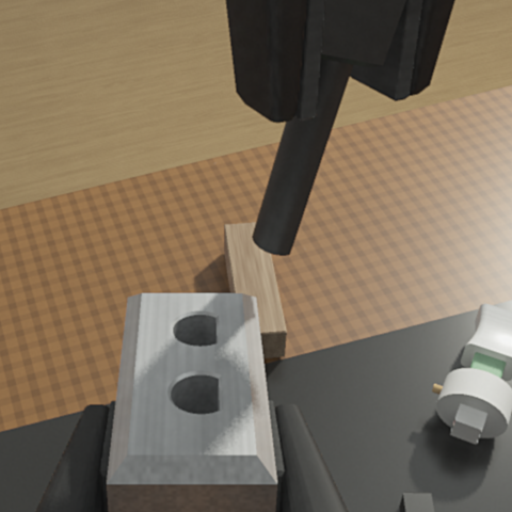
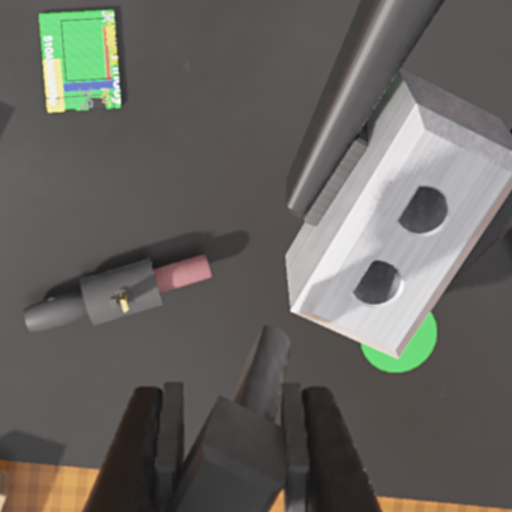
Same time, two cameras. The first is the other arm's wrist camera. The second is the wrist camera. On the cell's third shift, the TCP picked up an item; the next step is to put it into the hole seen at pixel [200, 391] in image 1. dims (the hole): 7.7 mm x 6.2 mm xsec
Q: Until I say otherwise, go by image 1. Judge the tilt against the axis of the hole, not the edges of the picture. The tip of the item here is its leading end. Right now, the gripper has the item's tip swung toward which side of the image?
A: Left
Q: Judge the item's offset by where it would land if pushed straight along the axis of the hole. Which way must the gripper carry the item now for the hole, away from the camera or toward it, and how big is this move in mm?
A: Toward the camera, 28.8 mm.
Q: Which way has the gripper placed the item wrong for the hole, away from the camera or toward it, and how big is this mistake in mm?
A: Away from the camera, 28.8 mm.
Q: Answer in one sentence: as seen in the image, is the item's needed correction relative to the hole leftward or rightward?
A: Its needed correction is leftward.
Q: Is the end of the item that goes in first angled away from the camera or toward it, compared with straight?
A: away
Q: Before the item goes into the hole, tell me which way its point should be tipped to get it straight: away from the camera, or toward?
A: Toward
